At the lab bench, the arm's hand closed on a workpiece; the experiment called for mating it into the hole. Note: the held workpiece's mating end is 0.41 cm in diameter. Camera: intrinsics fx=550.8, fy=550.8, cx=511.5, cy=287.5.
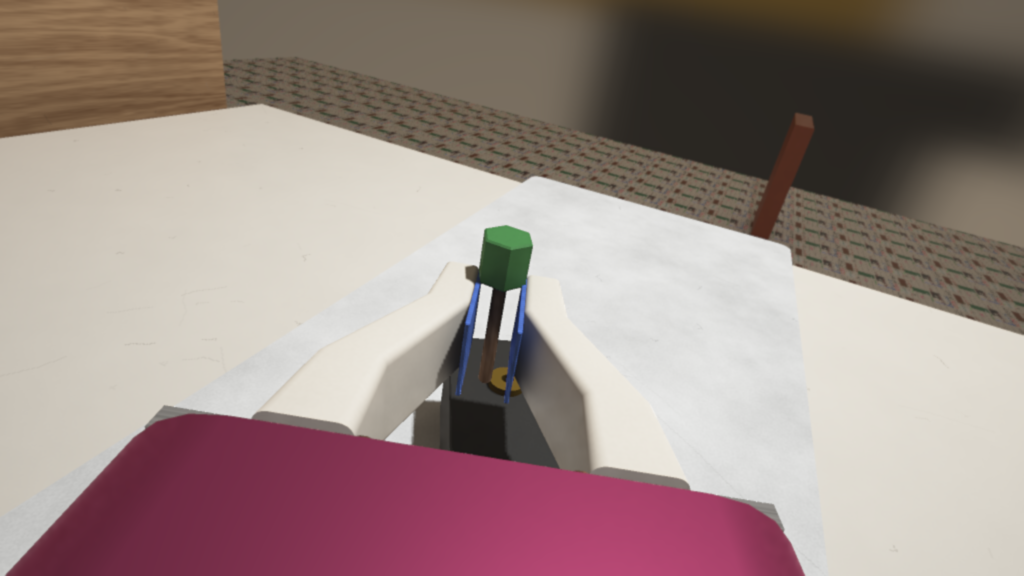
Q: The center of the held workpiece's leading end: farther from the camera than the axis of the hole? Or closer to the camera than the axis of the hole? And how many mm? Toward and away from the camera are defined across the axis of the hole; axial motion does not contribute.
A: closer, 14.1 mm
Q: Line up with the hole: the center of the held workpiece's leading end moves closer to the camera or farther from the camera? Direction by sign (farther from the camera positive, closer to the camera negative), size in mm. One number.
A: 14.1
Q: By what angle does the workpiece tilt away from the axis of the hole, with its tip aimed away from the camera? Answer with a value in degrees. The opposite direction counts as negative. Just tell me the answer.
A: 2.0
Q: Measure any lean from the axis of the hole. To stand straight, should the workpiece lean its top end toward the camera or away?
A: away
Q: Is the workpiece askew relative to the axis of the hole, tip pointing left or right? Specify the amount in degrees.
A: 0.0 degrees
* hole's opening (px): [507, 378]
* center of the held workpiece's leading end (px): [484, 381]
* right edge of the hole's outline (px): [513, 379]
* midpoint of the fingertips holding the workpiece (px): [498, 303]
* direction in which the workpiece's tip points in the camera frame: [-0.15, 0.85, 0.51]
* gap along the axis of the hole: 8.2 mm
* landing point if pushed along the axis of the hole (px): [480, 402]
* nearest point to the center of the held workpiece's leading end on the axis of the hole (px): [511, 359]
